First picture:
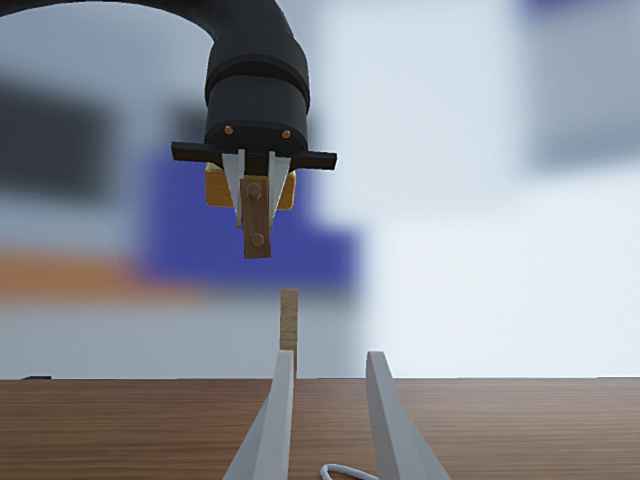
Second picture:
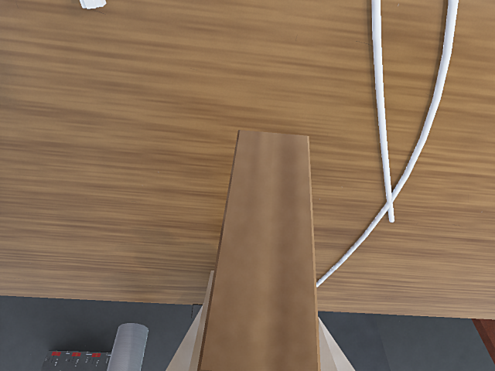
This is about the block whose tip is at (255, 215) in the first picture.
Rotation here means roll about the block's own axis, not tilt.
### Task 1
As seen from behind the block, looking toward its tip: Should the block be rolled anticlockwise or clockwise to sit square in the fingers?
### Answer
Anticlockwise
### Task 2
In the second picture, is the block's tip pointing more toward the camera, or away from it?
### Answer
Away
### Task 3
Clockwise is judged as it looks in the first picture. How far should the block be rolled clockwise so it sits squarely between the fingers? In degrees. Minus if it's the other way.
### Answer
5
